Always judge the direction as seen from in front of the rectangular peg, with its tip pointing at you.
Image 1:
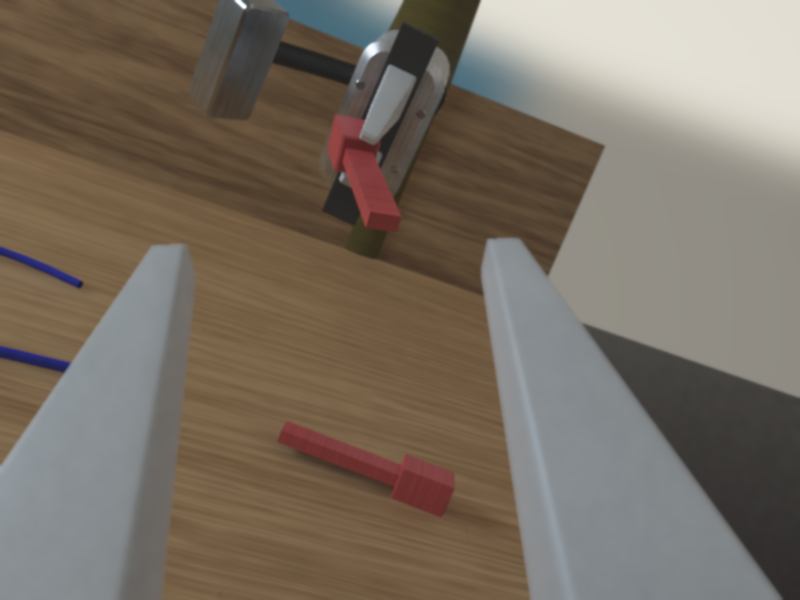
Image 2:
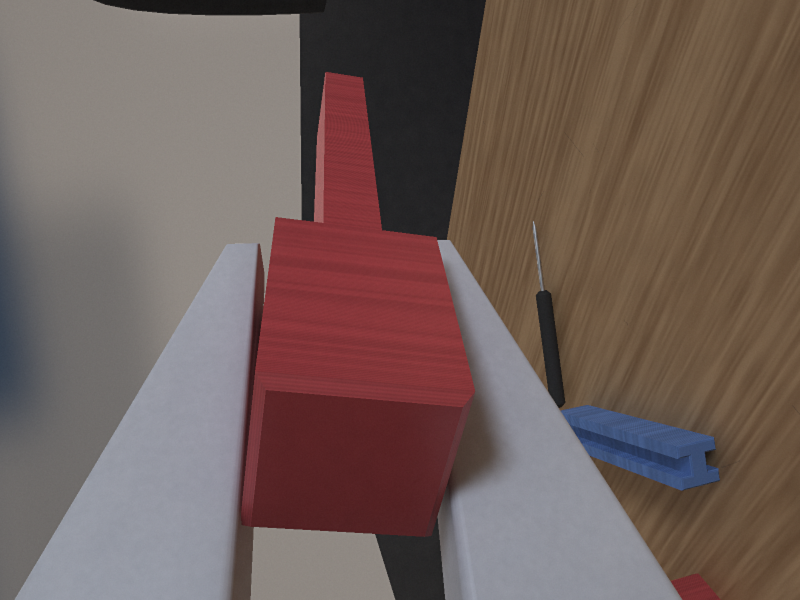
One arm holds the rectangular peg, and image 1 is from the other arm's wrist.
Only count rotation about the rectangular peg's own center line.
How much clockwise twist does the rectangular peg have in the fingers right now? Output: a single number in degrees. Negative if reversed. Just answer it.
-9
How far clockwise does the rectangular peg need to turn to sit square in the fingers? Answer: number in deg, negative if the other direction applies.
9
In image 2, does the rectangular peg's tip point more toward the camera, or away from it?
Away
